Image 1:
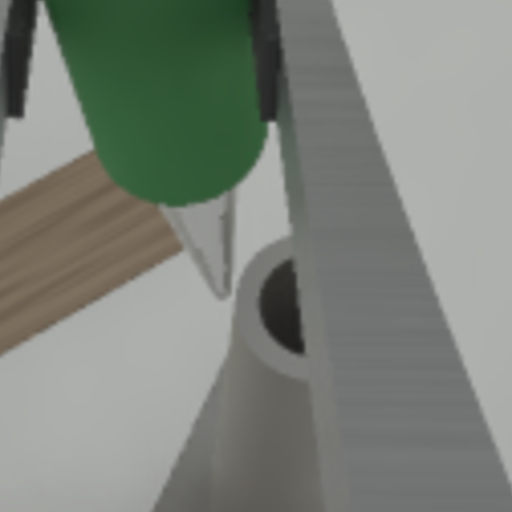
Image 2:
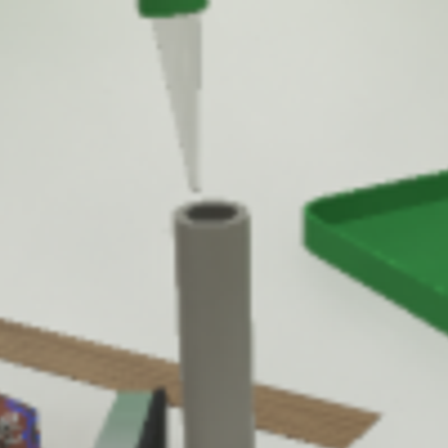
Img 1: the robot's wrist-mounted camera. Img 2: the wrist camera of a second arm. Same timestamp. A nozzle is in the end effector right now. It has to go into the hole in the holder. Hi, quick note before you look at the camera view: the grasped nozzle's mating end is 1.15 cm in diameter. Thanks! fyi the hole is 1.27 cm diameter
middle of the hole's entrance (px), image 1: (312, 305)
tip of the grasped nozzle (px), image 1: (221, 290)
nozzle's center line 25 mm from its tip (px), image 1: (200, 206)
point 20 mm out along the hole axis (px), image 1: (328, 235)
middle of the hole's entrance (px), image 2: (211, 212)
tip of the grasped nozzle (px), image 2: (195, 191)
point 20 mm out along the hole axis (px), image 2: (208, 132)
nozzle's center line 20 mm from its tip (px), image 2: (185, 111)
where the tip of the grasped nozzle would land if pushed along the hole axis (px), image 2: (195, 198)
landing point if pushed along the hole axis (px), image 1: (221, 296)
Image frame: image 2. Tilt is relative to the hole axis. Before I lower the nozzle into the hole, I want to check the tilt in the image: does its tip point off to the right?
Yes
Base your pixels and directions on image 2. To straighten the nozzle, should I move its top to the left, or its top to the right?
Top to the right
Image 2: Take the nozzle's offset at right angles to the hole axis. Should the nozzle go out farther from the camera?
No
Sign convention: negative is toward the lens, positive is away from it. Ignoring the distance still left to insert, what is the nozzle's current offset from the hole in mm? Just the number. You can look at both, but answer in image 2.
10.1
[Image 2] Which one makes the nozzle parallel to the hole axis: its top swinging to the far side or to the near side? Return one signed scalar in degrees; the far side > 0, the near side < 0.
-6
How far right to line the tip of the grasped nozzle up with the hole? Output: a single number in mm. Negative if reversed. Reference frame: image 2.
3.6
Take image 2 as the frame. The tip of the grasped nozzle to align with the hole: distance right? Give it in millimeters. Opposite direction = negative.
3.6
